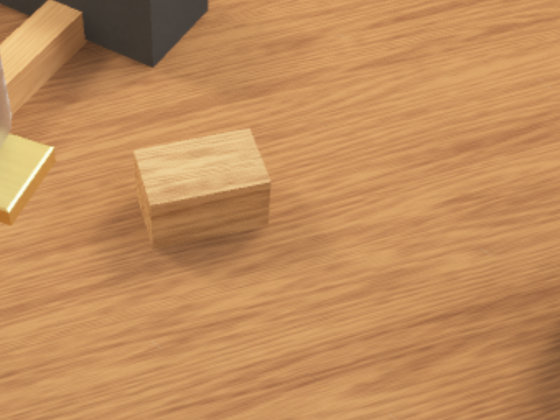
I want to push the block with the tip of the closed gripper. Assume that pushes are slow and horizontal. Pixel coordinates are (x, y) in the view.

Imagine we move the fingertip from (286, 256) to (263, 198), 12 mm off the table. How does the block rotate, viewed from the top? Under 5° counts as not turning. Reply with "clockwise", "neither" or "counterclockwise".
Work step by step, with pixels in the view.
In the view, it goes mostly up.
The center of mass is at (201, 188). Projected to the push's height, it's at (201, 194).
The push's line passes right of the center of mass.
Pushing up, right of the center of mass, turns it counterclockwise.
Answer: counterclockwise
